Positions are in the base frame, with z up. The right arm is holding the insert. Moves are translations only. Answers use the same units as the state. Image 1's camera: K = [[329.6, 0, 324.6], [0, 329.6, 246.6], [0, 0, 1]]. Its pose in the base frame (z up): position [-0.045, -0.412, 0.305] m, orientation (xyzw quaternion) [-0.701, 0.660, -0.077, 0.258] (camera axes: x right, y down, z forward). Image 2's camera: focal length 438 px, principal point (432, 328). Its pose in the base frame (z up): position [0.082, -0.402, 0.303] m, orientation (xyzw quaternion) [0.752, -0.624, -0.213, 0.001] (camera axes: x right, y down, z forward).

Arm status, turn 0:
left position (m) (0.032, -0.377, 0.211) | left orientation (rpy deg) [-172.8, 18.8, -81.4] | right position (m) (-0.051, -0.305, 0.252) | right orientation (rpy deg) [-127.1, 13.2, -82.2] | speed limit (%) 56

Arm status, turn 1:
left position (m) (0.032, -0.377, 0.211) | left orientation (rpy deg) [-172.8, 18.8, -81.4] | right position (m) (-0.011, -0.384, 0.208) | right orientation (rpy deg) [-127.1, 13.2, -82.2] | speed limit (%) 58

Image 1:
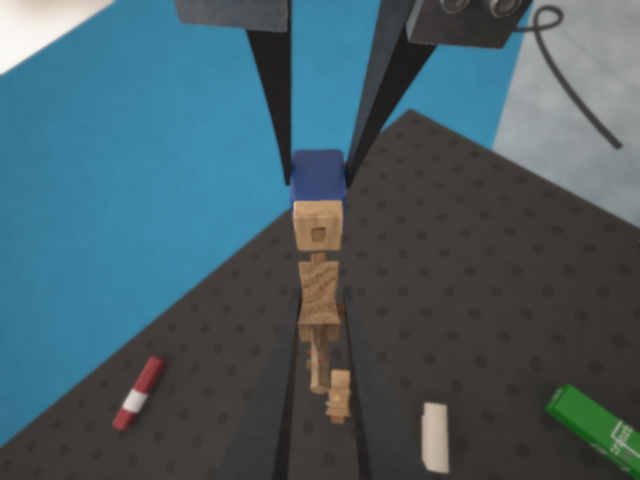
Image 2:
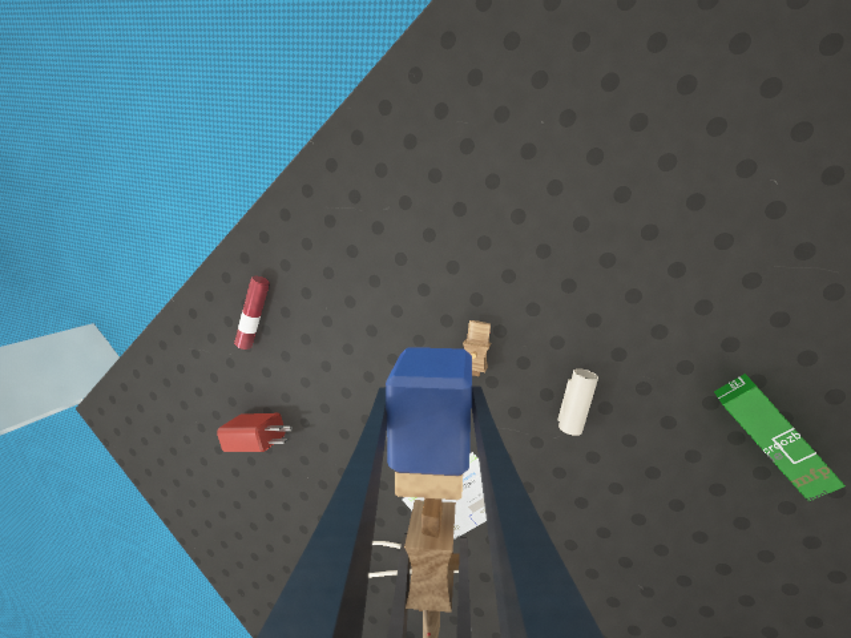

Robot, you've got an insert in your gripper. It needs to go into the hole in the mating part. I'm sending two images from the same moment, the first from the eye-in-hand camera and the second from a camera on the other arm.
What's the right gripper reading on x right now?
-0.011
